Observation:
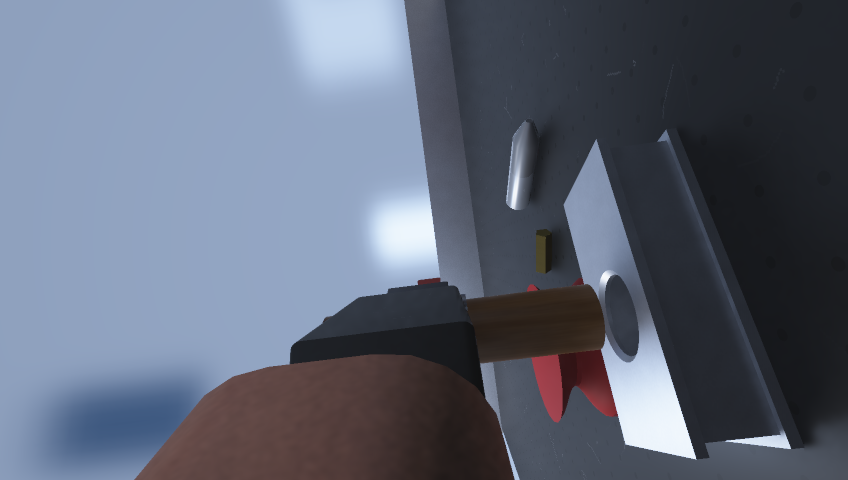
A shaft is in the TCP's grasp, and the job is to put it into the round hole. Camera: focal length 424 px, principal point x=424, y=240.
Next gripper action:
It's lined up and straight, so push it straight in.
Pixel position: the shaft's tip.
x=592, y=316
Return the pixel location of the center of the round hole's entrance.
x=616, y=315
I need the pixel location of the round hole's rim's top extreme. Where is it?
x=608, y=275
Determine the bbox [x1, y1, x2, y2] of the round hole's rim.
[600, 275, 636, 356]
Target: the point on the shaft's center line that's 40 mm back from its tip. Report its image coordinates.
x=487, y=329
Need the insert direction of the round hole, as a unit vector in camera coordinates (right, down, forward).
[0.99, -0.13, -0.04]
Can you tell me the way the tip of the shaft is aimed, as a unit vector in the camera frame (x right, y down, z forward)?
[0.99, -0.13, -0.05]
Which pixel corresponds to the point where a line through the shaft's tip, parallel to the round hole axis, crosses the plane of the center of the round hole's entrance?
x=615, y=313
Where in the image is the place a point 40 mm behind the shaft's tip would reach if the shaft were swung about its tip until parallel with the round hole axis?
x=487, y=329
